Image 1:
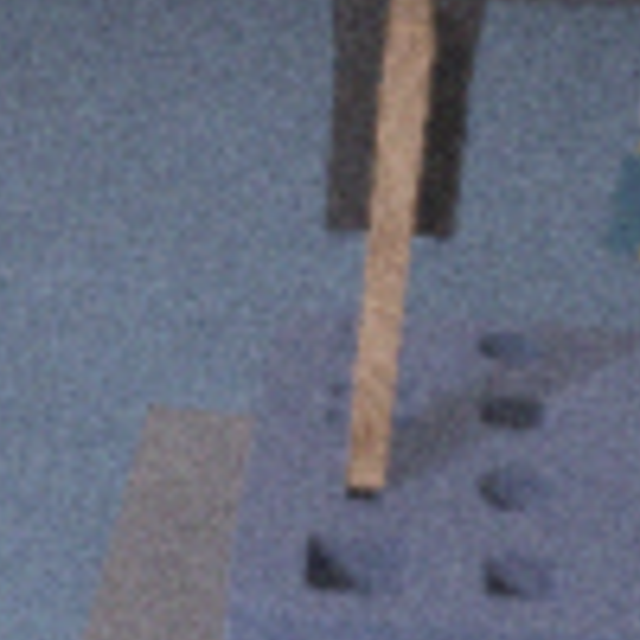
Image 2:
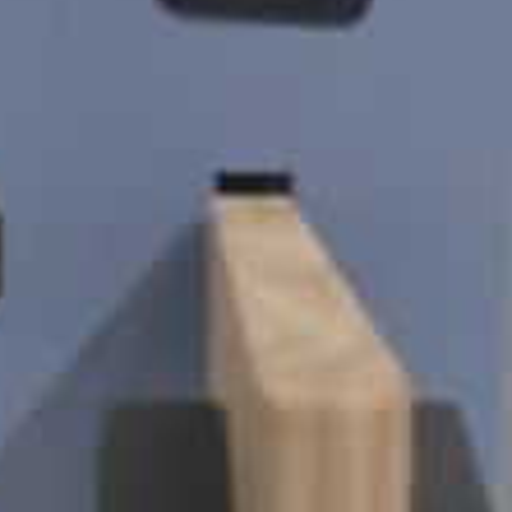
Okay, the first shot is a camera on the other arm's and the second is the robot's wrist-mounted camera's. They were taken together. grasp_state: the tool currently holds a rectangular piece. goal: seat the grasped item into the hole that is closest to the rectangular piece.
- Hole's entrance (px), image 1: (363, 478)
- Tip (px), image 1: (365, 468)
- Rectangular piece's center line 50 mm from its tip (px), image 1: (389, 230)
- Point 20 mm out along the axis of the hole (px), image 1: (372, 389)
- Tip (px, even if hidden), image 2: (248, 289)
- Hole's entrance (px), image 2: (250, 265)
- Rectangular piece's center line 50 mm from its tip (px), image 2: (282, 400)
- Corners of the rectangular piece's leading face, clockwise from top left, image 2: (220, 207), (277, 207), (275, 370), (219, 370)
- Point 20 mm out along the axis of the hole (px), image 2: (261, 303)
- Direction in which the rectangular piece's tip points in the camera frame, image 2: [0.00, -0.22, 0.97]
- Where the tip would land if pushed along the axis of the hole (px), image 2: (247, 287)
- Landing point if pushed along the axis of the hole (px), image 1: (365, 473)
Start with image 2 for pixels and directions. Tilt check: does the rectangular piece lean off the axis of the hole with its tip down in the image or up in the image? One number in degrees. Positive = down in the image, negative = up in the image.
1
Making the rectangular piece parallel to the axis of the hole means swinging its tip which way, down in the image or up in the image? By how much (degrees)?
Up, 1°
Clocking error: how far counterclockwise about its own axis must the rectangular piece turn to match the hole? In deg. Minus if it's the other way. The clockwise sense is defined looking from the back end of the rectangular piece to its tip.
-2
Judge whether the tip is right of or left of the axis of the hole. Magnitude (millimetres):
Left, 0.2 mm
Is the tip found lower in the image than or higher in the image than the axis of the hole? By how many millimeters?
Lower, 2.0 mm
